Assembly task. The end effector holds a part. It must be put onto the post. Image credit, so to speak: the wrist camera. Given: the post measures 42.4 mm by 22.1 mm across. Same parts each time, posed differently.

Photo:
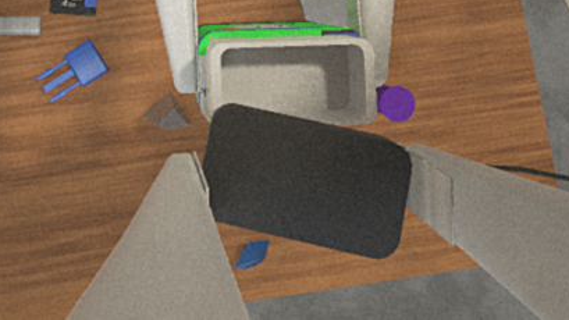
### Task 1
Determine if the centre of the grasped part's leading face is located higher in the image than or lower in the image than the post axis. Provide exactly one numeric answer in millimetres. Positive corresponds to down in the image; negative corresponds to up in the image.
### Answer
21.1
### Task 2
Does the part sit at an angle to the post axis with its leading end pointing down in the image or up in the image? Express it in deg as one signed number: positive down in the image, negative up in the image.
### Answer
3

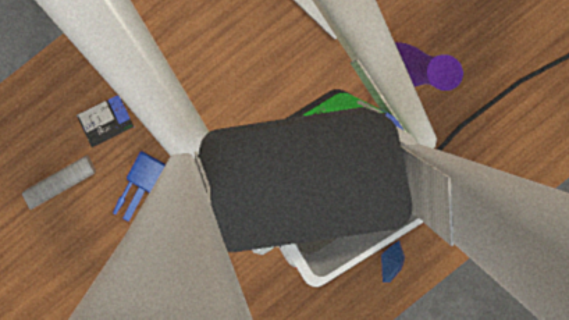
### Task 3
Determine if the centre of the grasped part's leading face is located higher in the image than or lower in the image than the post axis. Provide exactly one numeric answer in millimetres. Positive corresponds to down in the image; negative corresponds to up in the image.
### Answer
-9.8
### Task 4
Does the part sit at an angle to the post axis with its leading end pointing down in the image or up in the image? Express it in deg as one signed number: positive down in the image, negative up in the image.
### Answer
3

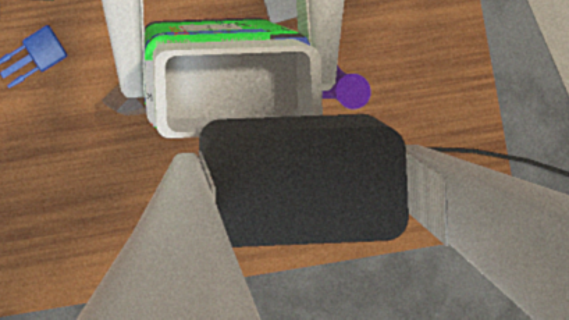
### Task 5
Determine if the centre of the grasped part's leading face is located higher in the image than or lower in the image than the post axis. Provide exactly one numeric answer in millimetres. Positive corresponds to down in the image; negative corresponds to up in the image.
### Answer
18.9
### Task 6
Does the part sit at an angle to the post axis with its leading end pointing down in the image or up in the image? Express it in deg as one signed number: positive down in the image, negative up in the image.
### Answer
0

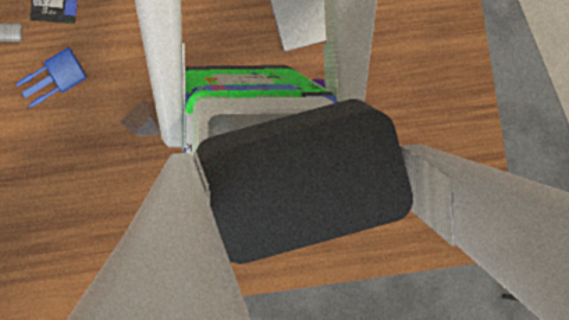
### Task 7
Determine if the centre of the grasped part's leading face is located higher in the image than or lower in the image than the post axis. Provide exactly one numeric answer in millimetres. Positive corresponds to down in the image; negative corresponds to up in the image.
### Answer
0.0
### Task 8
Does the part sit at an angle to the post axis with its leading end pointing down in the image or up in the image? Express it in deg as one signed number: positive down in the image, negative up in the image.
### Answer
0

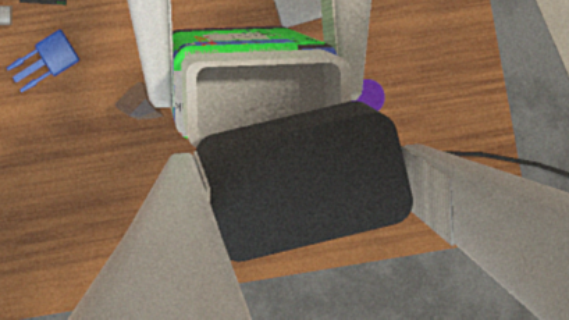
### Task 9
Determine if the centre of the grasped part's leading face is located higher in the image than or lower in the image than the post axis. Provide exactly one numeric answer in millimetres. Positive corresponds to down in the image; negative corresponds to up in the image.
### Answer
15.8
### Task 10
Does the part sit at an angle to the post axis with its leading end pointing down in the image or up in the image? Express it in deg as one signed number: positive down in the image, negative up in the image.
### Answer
0

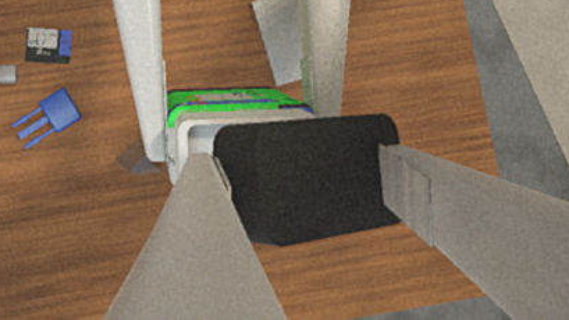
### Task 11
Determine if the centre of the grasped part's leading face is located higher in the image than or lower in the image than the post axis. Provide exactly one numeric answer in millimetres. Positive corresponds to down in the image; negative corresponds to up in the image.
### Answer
-0.9
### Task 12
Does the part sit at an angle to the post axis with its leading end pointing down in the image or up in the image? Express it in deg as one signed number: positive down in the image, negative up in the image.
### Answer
8

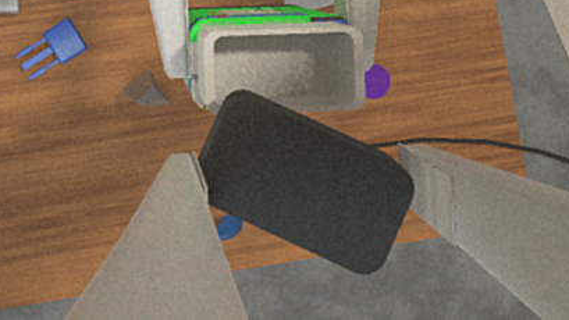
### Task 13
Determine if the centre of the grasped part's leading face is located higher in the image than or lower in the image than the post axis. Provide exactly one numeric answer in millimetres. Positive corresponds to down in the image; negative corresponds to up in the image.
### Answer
23.3
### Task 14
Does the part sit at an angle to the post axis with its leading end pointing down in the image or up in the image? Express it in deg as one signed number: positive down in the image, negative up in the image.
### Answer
0

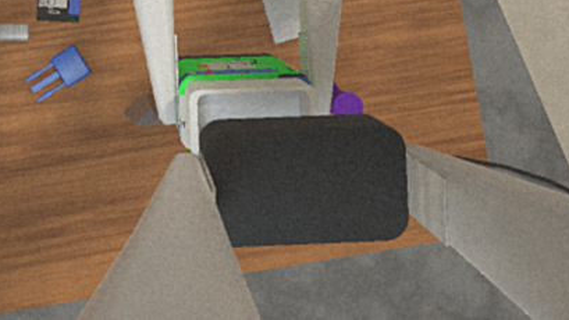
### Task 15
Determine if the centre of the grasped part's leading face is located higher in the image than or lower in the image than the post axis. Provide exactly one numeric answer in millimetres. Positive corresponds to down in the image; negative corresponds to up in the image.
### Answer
0.0
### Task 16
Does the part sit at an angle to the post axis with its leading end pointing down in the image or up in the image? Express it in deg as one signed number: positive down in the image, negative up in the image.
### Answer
0
